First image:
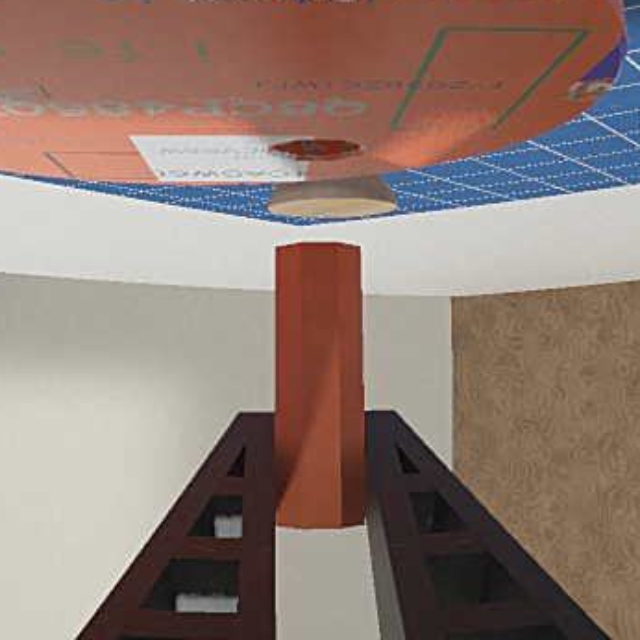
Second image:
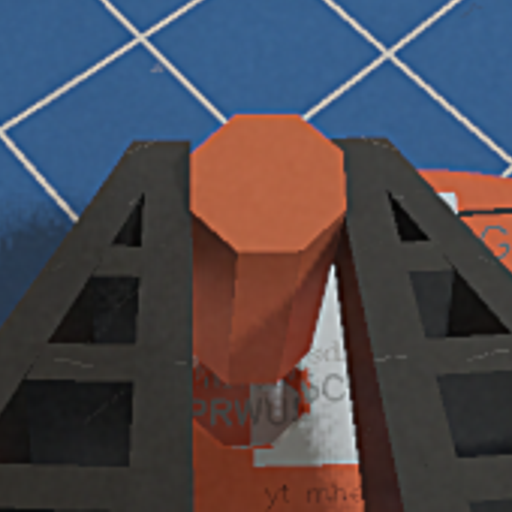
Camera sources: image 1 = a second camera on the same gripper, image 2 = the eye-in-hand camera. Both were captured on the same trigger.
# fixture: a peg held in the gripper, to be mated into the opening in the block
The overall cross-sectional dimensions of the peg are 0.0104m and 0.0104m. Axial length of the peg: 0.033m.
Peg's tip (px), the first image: (316, 249)
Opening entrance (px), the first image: (316, 150)
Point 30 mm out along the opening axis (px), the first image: (318, 396)
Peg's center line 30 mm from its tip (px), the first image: (319, 495)
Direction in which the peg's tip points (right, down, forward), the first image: [0.00, -0.94, 0.33]
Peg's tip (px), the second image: (250, 329)
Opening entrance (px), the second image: (246, 390)
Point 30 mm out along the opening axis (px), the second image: (259, 262)
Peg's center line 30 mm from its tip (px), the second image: (266, 200)
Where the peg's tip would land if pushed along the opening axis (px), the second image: (246, 375)
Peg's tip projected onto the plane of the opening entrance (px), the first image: (315, 153)
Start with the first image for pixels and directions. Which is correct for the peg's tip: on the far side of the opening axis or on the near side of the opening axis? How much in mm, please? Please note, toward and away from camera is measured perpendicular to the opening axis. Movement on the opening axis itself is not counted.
Far side, 1.6 mm
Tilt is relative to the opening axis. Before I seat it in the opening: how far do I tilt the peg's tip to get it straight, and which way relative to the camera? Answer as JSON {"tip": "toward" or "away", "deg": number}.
{"tip": "toward", "deg": 4}
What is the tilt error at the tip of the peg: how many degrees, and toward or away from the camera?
4° away from the camera
